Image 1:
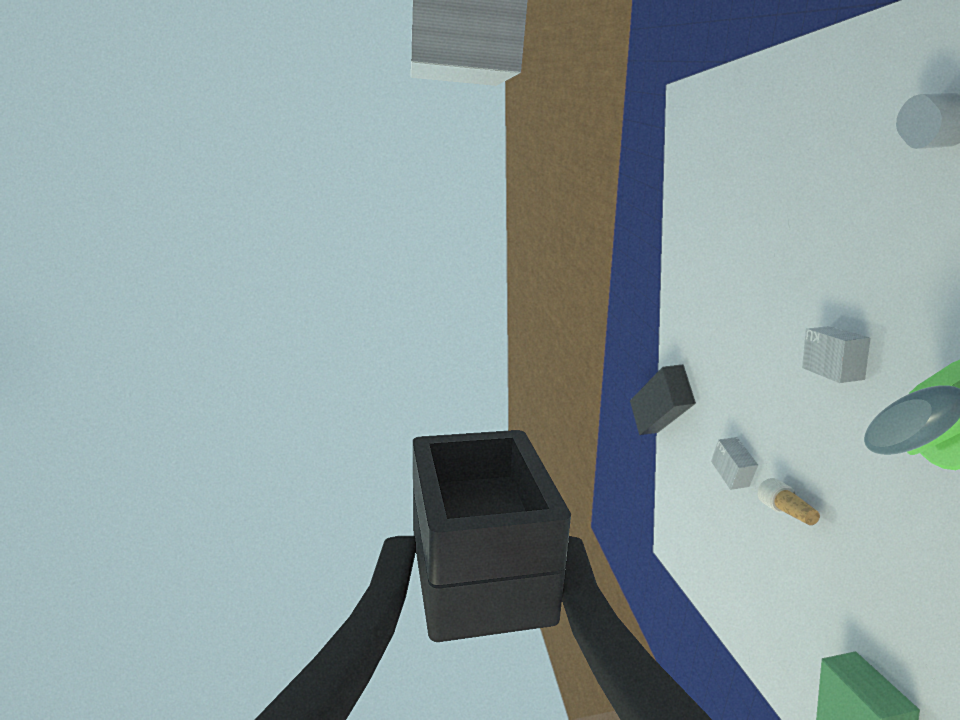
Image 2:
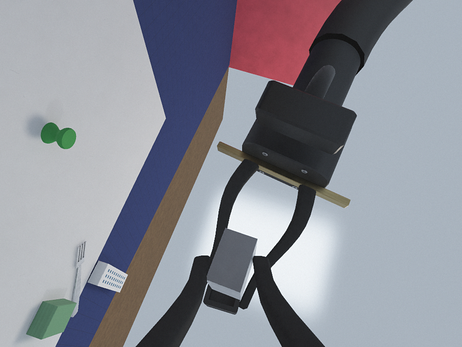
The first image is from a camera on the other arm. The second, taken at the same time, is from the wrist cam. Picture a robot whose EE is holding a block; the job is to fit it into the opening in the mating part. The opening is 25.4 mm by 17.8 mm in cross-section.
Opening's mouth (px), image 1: (483, 473)
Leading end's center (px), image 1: (459, 75)
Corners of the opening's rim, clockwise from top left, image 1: (429, 443), (512, 437), (549, 509), (447, 518)
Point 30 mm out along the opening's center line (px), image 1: (490, 321)
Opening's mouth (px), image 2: (226, 284)
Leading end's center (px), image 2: (234, 271)
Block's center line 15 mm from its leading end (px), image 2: (233, 264)
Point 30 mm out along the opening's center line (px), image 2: (225, 276)
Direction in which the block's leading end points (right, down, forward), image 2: [0.03, 0.50, 0.87]
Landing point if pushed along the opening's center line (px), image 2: (233, 289)
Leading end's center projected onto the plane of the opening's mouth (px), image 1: (452, 470)

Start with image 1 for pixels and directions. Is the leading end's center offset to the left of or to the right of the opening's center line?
Left

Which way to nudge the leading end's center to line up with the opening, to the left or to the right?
Right

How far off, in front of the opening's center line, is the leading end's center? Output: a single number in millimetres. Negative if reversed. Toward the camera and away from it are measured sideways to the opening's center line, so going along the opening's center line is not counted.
-0.8

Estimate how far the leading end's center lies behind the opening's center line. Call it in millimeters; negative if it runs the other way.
0.8

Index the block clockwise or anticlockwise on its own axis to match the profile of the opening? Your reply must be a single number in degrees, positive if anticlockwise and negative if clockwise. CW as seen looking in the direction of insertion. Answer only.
4.7

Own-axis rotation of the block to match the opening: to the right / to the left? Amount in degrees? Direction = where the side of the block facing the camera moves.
4.7 deg right

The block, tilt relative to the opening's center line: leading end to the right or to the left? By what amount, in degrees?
2.3 deg left

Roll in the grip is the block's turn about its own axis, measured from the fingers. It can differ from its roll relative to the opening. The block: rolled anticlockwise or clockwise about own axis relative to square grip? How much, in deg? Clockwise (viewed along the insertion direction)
19.8 deg clockwise

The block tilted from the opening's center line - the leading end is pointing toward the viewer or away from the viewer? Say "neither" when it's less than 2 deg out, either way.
neither
